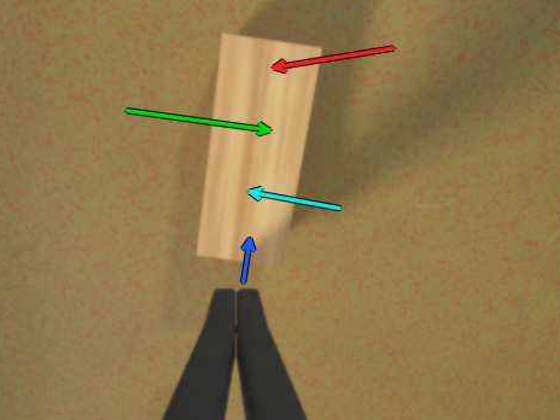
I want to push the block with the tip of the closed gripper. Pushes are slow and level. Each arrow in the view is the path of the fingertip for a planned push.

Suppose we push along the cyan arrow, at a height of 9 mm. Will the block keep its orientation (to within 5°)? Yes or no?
No

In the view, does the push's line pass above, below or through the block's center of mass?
Below it

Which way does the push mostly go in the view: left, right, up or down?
left

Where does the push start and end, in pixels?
From (339, 208) to (250, 192)
